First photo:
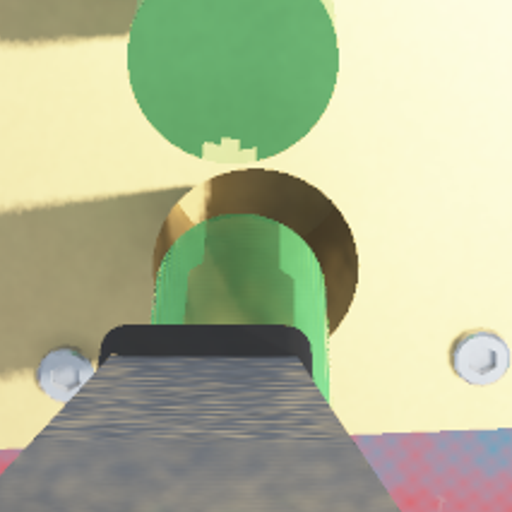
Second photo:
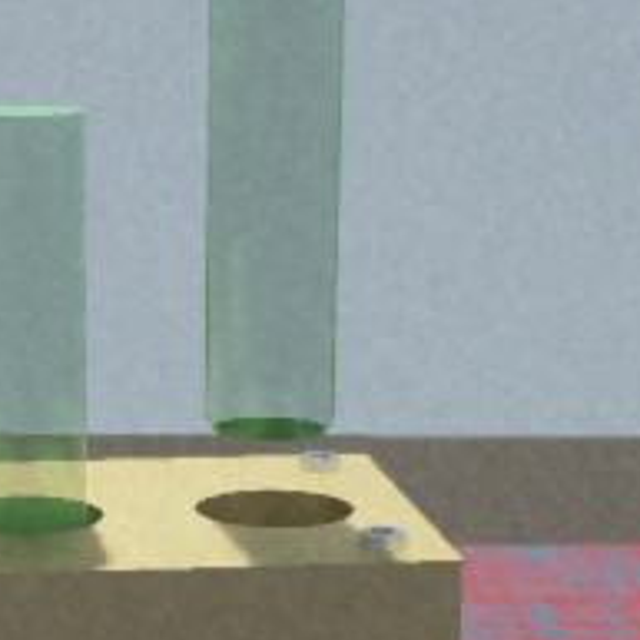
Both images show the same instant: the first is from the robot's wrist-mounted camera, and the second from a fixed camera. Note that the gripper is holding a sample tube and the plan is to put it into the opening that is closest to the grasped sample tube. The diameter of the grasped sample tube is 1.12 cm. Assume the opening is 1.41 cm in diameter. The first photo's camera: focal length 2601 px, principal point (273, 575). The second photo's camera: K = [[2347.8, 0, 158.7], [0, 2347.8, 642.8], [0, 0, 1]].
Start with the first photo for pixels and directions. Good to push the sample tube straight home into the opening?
Yes. It's lined up and straight, so guide it straight in.
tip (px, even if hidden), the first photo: (240, 291)
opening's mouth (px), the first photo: (255, 269)
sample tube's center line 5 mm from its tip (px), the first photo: (239, 316)
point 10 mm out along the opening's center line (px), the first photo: (254, 315)
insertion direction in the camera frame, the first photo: [0.00, -0.41, 0.91]
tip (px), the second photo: (268, 428)
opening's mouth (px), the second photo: (274, 508)
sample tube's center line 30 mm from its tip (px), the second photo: (275, 72)
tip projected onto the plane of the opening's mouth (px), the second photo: (267, 511)
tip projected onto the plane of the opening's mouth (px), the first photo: (241, 258)

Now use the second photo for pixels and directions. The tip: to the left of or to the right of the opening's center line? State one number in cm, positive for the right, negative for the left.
-0.06
